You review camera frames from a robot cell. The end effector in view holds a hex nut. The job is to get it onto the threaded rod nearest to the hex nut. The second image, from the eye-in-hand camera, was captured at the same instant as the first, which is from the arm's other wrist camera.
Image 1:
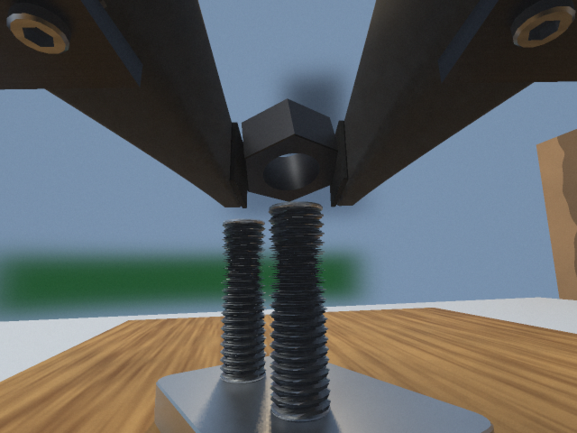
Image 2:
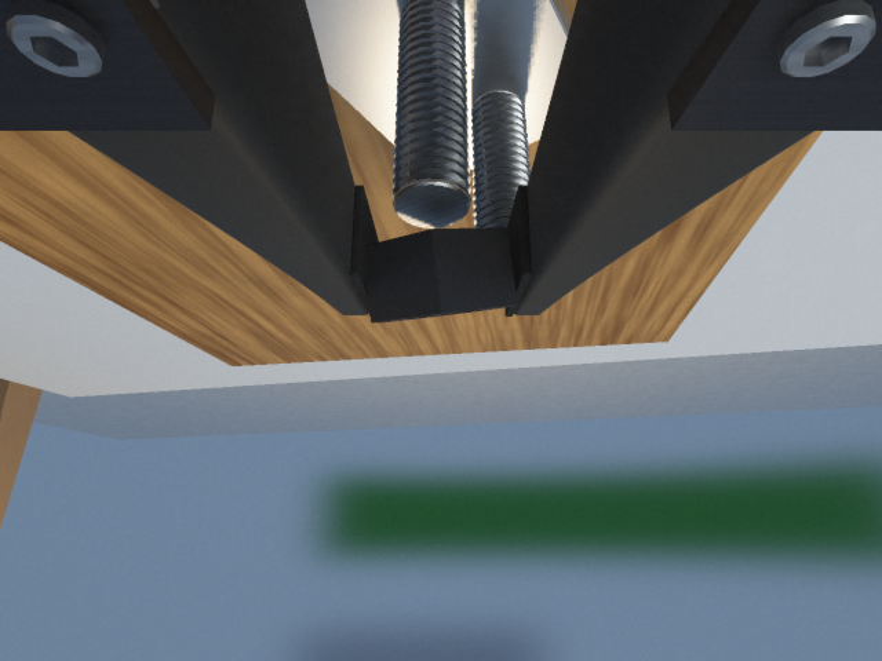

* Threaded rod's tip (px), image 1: (295, 206)
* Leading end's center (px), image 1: (291, 173)
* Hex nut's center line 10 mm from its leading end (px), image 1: (286, 147)
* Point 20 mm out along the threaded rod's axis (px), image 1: (294, 140)
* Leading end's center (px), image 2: (436, 242)
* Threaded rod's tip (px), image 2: (431, 208)
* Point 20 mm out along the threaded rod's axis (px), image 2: (431, 298)
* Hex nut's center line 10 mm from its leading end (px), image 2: (443, 295)
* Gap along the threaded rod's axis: 9.3 mm
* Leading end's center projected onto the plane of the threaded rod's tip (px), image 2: (436, 201)
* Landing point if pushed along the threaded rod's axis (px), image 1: (292, 205)

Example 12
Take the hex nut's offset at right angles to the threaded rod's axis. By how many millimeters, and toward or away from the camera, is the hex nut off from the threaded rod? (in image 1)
2.1 mm toward the camera.

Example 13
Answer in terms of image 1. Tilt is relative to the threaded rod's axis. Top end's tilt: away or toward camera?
away

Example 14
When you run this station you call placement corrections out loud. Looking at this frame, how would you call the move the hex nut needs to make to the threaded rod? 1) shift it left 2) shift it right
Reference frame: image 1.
2

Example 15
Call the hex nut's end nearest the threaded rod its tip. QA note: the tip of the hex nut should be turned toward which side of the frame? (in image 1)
Left

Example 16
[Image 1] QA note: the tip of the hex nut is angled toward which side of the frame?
Right

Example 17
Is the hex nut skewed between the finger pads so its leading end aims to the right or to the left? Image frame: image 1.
Right
